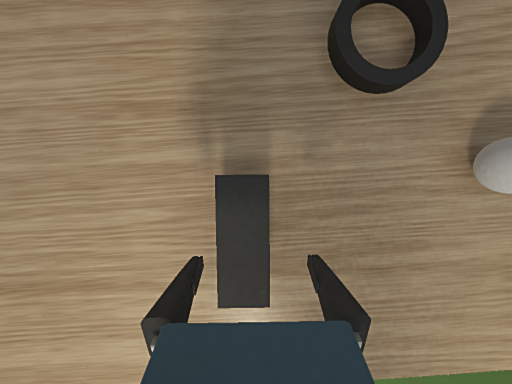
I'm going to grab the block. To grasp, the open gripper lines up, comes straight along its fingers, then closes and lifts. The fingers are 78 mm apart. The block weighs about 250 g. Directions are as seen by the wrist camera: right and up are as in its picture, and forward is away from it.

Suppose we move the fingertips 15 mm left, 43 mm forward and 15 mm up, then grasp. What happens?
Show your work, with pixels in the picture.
Open fingertips: (197, 231) and (280, 230)
Their height above the table: 32 mm
Way in: clear.
The fingers overlap it by 28 mm from their tips.
Width at the pads: 44 mm
Once gripped, the pads press on it head-on.
Weight: about 250 g
Center of mass: (244, 234)
The pads can hold that.
Answer: It's held firmly, and lifts cleanly.
